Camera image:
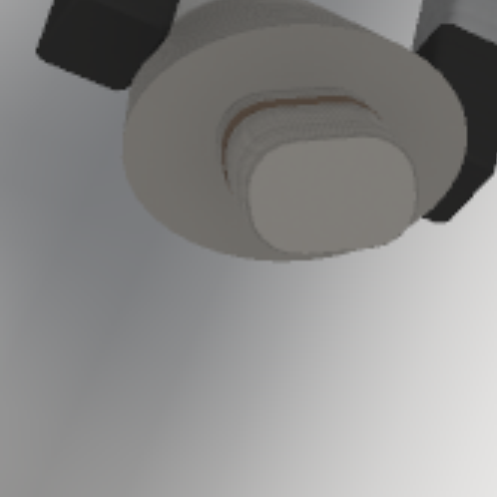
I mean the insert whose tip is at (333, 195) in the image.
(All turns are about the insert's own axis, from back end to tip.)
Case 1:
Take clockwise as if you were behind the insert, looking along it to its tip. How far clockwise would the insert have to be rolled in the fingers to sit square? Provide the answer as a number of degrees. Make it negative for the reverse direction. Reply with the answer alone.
-29
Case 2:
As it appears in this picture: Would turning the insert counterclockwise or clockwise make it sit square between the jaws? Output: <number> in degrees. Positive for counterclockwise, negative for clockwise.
-29
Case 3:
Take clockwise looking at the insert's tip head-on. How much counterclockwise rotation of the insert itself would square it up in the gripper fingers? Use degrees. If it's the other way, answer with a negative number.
-29
